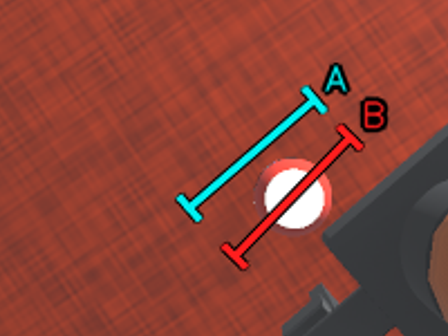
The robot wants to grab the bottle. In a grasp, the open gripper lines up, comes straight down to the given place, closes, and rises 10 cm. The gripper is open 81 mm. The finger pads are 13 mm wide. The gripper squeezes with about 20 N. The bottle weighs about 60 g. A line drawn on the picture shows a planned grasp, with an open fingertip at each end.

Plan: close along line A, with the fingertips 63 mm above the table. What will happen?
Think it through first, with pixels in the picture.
Open fingertips: (189, 208) and (314, 99)
Way in: clear.
Between the pads: nothing. They close 6 mm to the side of it.
Answer: The fingers miss it, and close on air.
